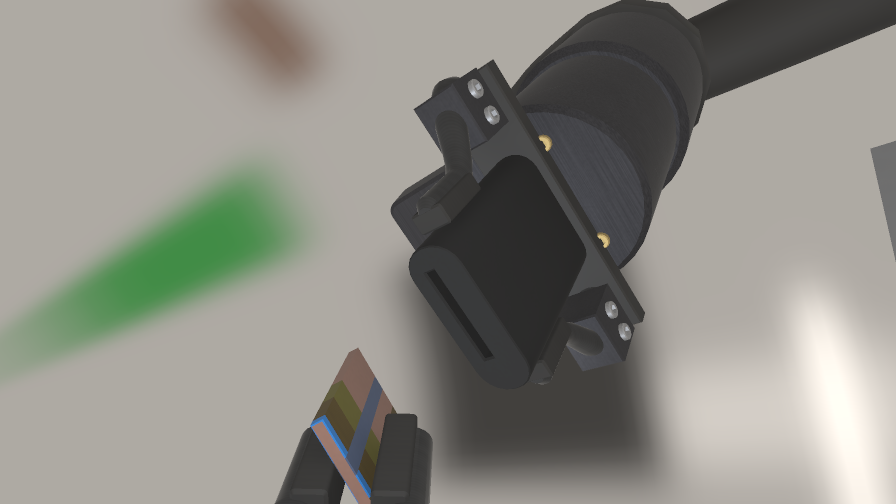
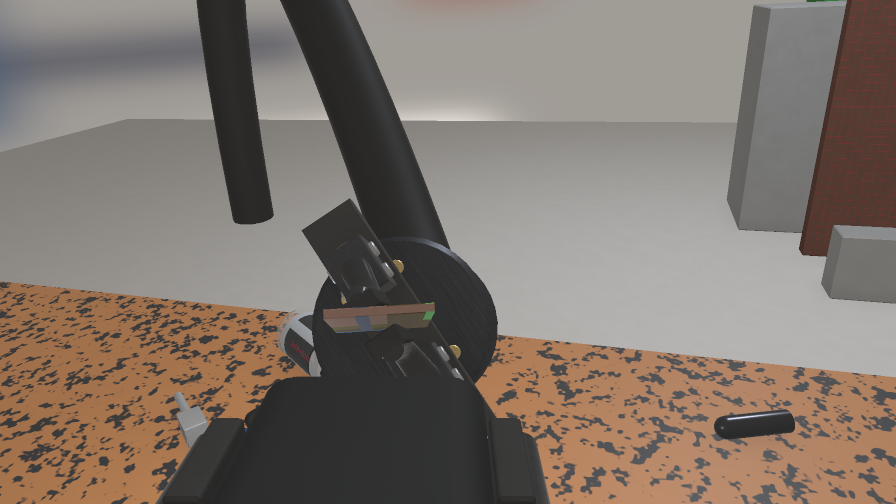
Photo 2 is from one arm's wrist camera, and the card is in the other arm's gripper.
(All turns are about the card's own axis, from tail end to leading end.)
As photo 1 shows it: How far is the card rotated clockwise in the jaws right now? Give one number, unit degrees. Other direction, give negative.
-30
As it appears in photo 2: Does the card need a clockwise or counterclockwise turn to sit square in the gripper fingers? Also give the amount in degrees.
counterclockwise, 30°
